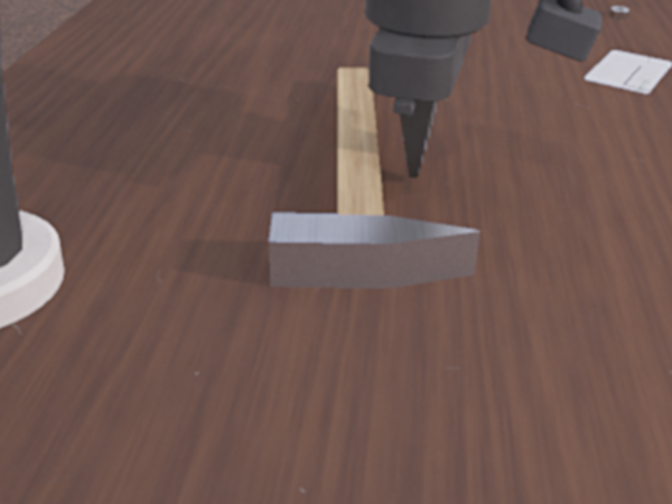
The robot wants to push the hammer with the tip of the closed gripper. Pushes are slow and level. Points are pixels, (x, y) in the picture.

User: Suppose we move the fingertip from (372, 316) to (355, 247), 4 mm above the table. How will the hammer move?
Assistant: It slides along with almost no turn.

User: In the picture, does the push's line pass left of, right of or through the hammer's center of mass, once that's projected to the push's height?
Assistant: Through it

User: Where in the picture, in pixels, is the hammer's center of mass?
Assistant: (354, 235)

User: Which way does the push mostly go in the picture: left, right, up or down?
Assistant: up
